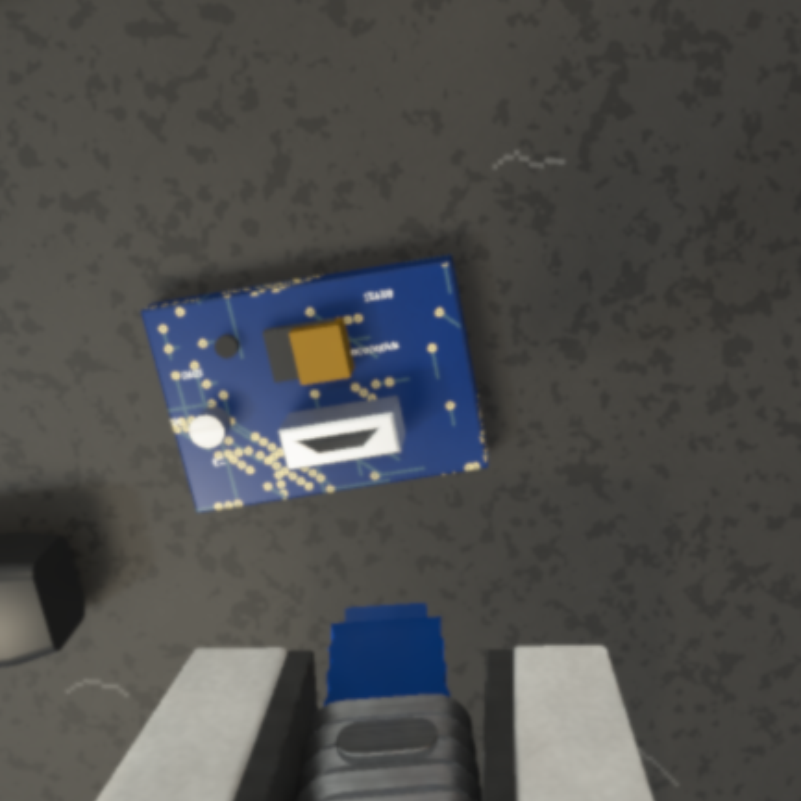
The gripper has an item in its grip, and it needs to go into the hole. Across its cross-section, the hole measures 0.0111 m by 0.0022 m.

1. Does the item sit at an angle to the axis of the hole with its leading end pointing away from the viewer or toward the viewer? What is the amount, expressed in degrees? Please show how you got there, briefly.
Leading end at (386, 610)
30 mm back along its center line: (389, 780)
If it were straight, that would be at (348, 789)
The difference has a component of 16.8 px toward the viewer
At about 9.8 px/mm, that's 16.8 / 9.8 = 1.7 mm
Its tail end leans asin(1.7 / 30) = 3° that way, so its leading end points away from the viewer
So: away, 3°
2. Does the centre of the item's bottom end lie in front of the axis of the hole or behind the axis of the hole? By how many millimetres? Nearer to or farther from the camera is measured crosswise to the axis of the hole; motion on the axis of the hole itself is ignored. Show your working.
Leading end at (386, 610), hole at (339, 442)
Gap along the axis ≈ 21.9 mm
Pushed straight in, it lands at (403, 527)
Its miss has a component of 63.2 px away from the viewer
Scale that way ≈ 6.92 px/mm
Offset = 63.2 / 6.92 = 9.1 mm
So: behind, 9.1 mm
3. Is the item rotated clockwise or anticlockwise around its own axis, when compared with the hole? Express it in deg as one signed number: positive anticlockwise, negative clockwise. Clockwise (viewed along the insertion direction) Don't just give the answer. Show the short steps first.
Across its leading end, its midline runs from (347, 613) to (424, 608)
Matched to the hole, that would run from (348, 618) to (424, 602)
So it's rolled about 9° clockwise
So: -9
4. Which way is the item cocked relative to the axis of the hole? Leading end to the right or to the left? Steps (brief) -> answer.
Leading end at (386, 610)
30 mm back along its center line: (389, 780)
If it were straight, that would be at (348, 789)
The difference has a component of 36.4 px to the right
At about 11.57 px/mm, that's 36.4 / 11.57 = 3.1 mm
Its tail end leans asin(3.1 / 30) = 6° that way, so its leading end points to the left
So: left
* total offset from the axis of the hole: 14.7 mm
